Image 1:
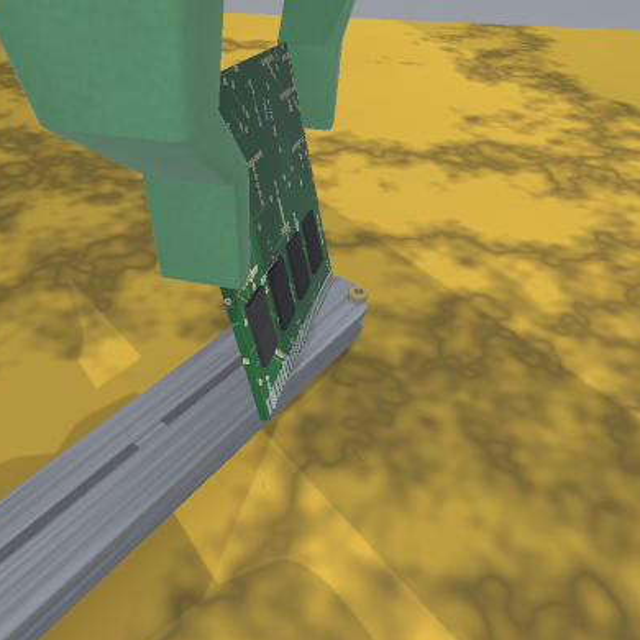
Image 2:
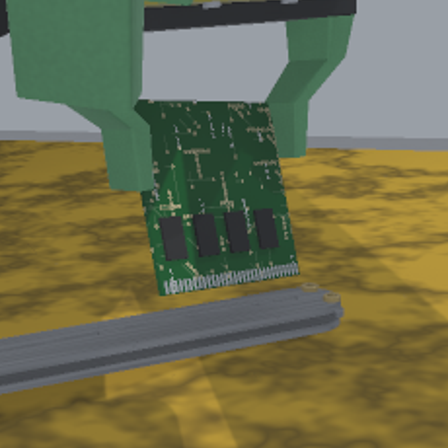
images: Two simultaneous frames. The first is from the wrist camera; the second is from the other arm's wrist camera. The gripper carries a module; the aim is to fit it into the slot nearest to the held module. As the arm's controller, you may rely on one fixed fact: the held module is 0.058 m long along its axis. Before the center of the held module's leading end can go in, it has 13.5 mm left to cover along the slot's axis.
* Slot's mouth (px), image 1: (249, 353)
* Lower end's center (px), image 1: (303, 339)
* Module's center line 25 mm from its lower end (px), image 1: (279, 237)
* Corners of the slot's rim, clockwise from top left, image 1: (160, 420), (313, 296), (320, 300), (168, 425)
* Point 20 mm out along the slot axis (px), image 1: (252, 290)
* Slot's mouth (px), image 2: (212, 312)
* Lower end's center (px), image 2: (234, 285)
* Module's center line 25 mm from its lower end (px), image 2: (219, 206)
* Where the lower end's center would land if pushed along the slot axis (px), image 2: (234, 325)
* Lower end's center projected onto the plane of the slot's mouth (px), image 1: (298, 380)

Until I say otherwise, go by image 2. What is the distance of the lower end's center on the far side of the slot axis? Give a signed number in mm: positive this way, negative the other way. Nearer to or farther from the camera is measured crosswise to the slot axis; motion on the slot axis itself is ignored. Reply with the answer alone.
-14.1

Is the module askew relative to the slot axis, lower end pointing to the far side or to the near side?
Near side

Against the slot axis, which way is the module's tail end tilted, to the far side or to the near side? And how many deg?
19° to the far side

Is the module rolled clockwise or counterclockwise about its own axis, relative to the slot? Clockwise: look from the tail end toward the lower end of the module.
Counterclockwise

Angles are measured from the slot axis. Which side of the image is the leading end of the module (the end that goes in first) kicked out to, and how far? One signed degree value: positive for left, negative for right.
-9°
